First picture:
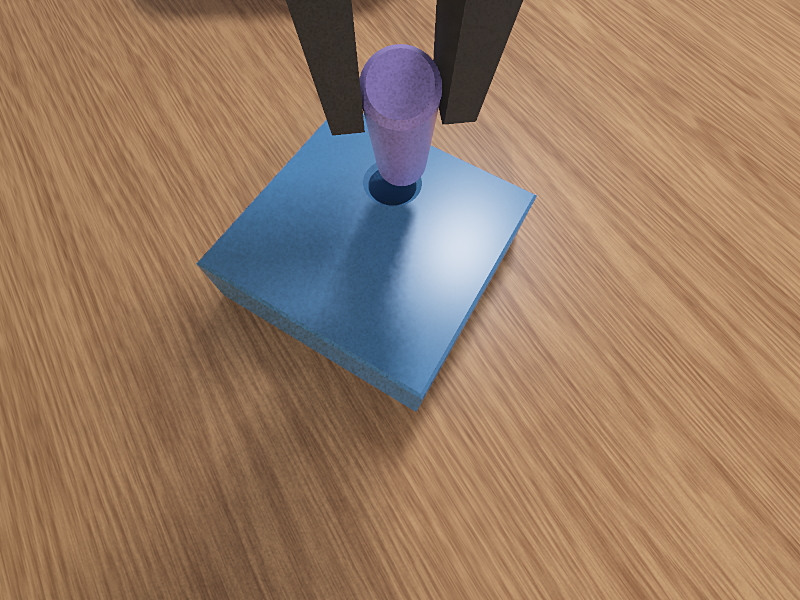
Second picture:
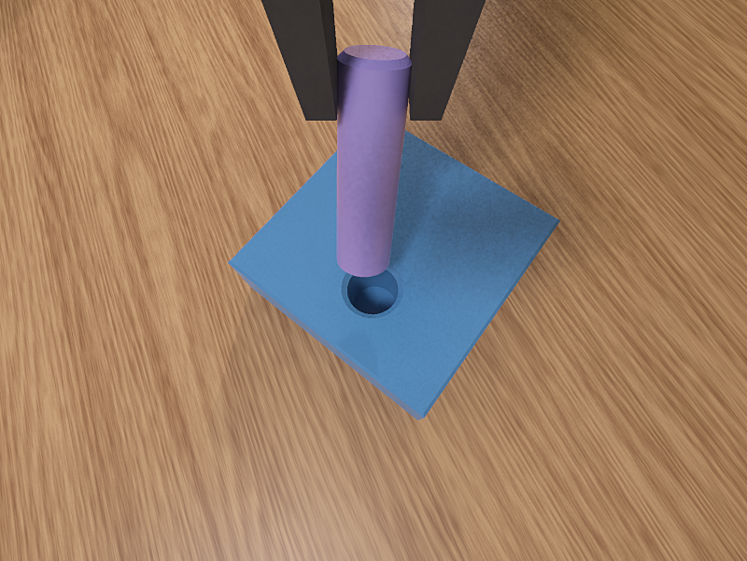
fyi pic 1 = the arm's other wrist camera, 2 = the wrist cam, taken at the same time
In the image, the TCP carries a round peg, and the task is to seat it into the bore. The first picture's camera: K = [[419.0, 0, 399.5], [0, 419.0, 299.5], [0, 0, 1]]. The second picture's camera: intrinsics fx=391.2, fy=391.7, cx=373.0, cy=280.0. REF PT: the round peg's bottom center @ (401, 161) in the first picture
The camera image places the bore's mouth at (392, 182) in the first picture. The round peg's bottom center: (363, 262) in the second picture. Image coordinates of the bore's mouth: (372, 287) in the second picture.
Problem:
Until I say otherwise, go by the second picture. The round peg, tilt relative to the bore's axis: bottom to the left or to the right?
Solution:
Left

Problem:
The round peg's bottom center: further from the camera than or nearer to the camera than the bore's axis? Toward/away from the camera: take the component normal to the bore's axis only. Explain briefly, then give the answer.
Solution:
The second picture: bottom at (363, 262), bore at (372, 287)
The first picture: bottom at (401, 161), bore at (392, 182)
Let g be the gap along the axis, d the offset away from the second picture's camera, and s the offset to the right in the second picture
s ≈ -2.1 mm
In the second picture it looks 7.9 mm out along the axis: 0.34 g + 0.94 d + 0.02 s = 7.9
In the first picture it looks 6.4 mm out along the axis: 0.63 g - 0.75 d - 0.19 s = 6.4
Solving: g = 13.7 mm, d = 3.5 mm
Answer: Further

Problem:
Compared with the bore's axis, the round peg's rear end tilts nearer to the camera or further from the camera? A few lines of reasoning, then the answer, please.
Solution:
If it were straight, the round peg would be seen about 24° from end-on
It's seen about 50° from end-on
Its rear end leans 50 - 24 = 26° further from the camera, so its bottom points nearer to the camera
Answer: Further
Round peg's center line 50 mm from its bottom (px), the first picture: (400, 99)
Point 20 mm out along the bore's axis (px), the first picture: (393, 140)
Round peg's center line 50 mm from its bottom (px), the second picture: (373, 89)
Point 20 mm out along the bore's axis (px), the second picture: (370, 264)
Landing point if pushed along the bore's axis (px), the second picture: (365, 279)
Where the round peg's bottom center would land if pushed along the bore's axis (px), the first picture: (400, 188)

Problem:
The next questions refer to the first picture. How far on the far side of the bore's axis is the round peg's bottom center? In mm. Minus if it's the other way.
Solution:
-2.8

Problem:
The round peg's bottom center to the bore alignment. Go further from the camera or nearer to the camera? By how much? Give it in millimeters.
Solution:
Further, 2.8 mm
